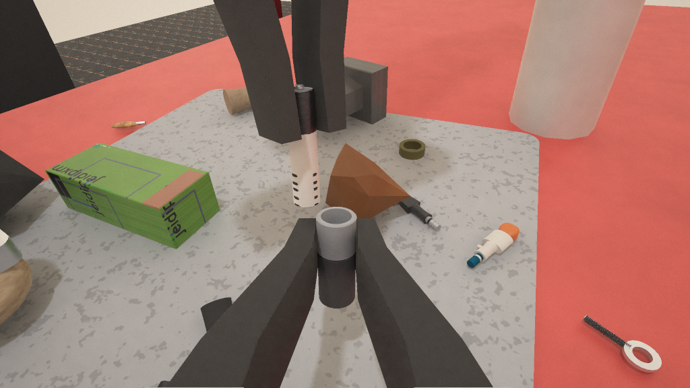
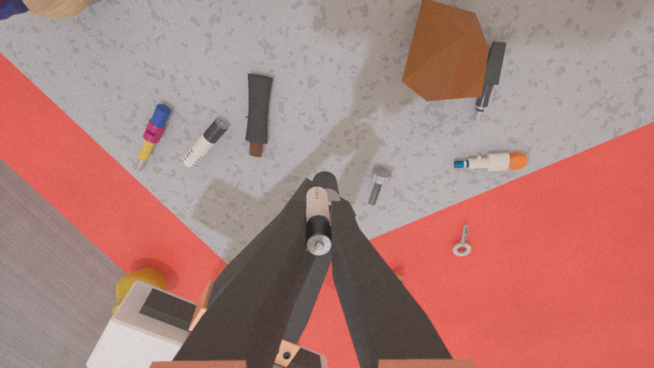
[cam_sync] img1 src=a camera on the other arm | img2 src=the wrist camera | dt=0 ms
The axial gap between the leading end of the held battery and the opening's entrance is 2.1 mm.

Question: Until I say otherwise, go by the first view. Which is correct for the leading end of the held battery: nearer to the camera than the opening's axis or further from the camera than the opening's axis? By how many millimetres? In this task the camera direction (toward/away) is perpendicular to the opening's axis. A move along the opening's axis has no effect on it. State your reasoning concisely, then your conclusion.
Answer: The first view: tip at (307, 202), opening at (336, 215)
The second view: tip at (317, 195), opening at (328, 214)
Let g be the gap along the axis, d the offset away from the first view's camera, and s the offset to the right in the first view
s ≈ -11.2 mm
In the first view it looks 5.6 mm out along the axis: 0.87 g + 0.5 d + 0.02 s = 5.6
In the second view it looks -10.1 mm out along the axis: 0.52 g - 0.7 d + 0.49 s = -10.1
Solving: g = 2.0 mm, d = 8.1 mm
So: further, 8.1 mm
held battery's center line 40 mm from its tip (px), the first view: (299, 100)
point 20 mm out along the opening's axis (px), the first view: (335, 167)
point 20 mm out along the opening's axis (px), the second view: (330, 236)
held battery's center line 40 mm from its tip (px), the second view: (318, 239)
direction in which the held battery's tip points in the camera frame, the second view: [-0.04, -0.41, 0.91]
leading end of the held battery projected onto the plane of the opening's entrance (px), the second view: (316, 193)
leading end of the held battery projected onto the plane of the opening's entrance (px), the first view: (307, 206)
